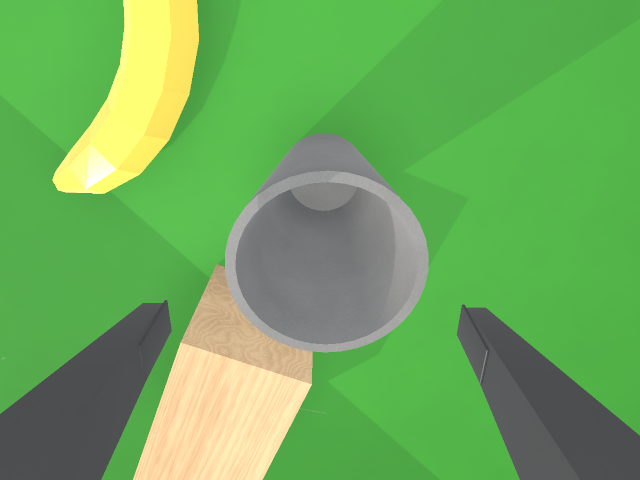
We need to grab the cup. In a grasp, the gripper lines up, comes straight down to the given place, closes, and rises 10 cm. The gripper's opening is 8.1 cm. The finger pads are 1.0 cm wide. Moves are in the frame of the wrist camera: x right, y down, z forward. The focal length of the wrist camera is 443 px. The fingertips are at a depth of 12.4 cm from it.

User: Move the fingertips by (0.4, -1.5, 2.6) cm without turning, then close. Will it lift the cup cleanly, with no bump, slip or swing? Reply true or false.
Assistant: true

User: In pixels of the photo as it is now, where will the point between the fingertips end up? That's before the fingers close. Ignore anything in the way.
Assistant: (327, 260)

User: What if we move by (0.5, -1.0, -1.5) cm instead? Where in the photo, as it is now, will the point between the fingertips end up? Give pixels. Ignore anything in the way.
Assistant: (334, 289)

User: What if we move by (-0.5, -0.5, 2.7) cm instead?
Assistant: (302, 287)
